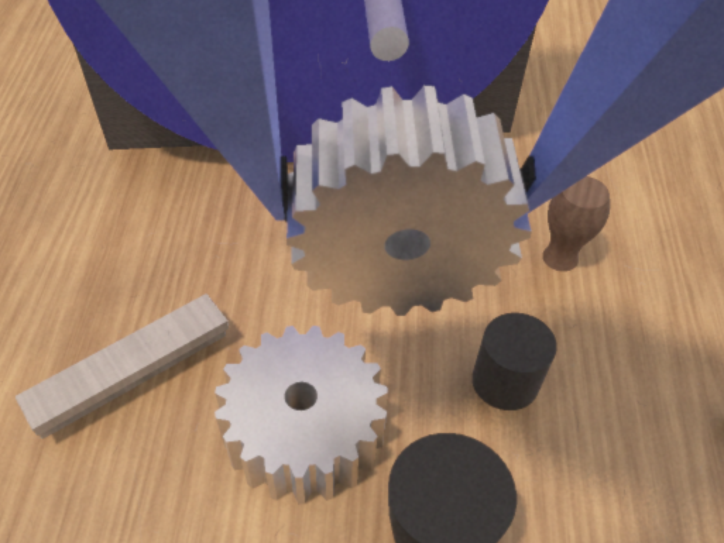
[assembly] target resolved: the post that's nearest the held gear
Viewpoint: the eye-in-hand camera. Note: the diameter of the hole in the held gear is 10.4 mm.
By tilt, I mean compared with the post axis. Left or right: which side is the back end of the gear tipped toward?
Left
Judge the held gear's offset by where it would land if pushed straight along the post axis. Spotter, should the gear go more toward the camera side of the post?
Yes
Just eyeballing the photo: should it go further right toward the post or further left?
It should go further right.
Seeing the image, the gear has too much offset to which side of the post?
The left
